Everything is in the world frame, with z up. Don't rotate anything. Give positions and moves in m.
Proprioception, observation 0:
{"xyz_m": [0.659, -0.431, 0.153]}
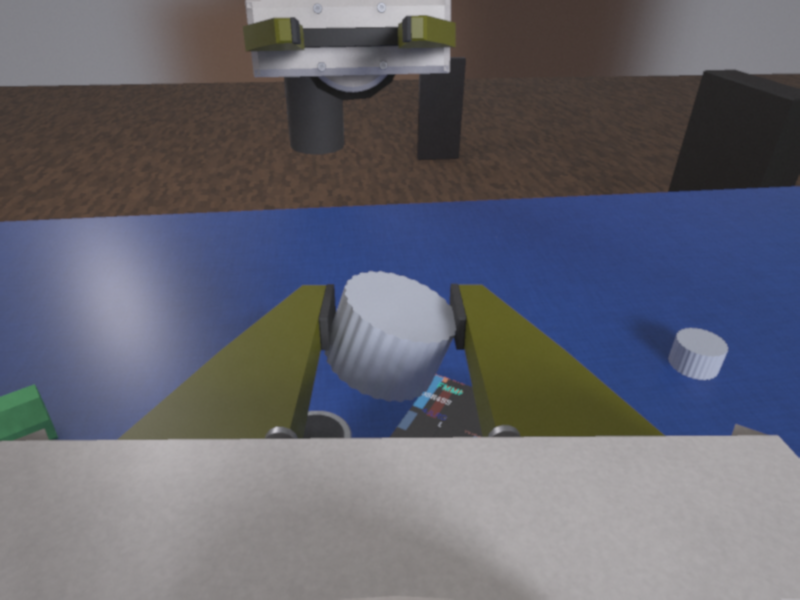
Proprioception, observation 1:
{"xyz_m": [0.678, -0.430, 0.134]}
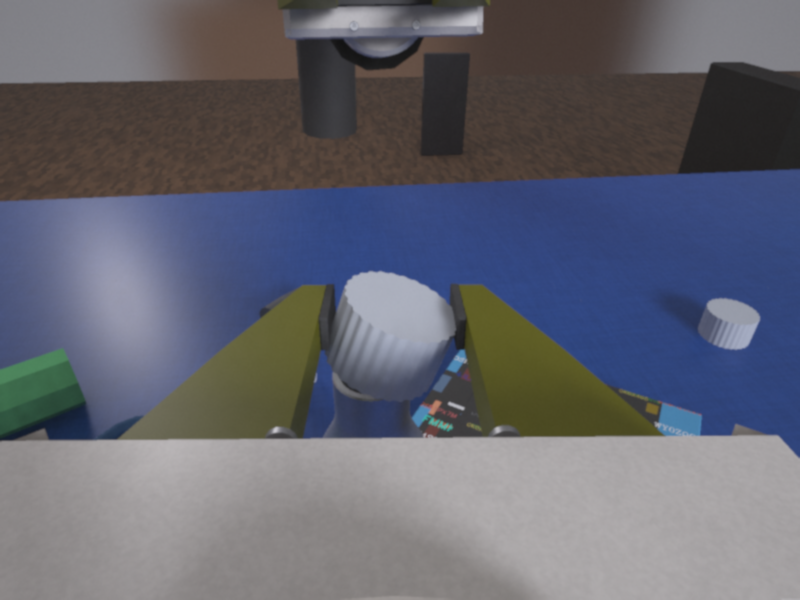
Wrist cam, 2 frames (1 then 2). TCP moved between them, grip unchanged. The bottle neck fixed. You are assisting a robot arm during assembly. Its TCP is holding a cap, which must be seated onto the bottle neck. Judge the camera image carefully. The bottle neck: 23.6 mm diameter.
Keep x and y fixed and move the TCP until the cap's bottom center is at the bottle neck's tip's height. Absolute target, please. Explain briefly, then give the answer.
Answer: Now at [0.678, -0.430, 0.134]
Move by [0.000, 0.000, -0.011]
x: 0.678 + 0.000 = 0.678
y: -0.430 + 0.000 = -0.430
z: 0.134 - 0.011 = 0.123
=> [0.678, -0.430, 0.123]
